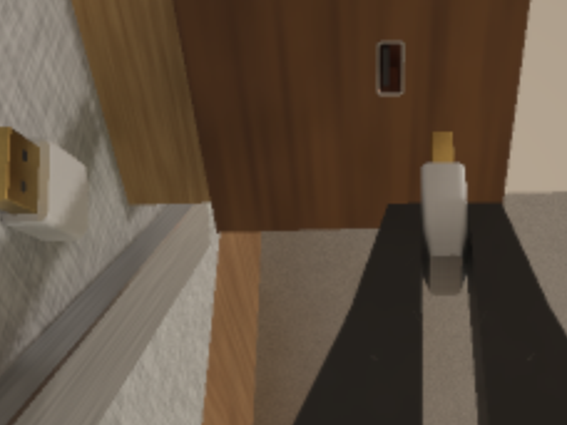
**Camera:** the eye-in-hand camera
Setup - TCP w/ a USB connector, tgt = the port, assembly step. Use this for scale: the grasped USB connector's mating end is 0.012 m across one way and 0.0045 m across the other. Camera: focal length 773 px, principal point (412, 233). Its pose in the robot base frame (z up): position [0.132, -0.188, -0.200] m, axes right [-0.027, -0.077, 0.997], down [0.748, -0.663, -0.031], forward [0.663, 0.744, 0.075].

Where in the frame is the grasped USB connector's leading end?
(441, 153)
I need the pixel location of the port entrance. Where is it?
(390, 68)
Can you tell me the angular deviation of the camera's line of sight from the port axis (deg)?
29.7°
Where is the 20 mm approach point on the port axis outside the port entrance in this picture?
(396, 118)
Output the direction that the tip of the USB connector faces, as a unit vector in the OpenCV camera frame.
[0.00, -0.70, 0.71]
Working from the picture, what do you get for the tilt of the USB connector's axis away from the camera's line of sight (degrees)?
38.7°
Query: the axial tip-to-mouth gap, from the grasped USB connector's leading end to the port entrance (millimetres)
21 mm
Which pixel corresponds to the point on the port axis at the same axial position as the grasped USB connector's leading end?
(396, 121)
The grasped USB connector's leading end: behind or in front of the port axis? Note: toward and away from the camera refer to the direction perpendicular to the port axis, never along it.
behind
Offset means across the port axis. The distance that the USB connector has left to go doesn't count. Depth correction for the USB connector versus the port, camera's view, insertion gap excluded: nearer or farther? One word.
nearer
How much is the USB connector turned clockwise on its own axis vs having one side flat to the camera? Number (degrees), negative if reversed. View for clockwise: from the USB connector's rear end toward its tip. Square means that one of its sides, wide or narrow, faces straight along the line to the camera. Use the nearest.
2.1
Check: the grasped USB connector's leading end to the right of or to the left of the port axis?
right
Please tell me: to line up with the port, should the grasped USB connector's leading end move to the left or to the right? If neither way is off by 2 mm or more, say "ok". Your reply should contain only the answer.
left
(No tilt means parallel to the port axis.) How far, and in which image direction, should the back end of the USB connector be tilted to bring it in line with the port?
5.0° to the right
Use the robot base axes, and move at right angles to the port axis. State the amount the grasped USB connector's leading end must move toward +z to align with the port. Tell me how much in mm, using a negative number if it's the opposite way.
-10
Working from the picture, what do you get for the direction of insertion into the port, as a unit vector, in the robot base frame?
[0.00, 1.00, 0.00]
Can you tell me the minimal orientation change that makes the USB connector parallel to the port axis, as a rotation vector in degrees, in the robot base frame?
[-5, 0, -3]
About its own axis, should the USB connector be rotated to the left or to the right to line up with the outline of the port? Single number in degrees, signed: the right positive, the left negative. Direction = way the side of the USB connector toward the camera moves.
2.6
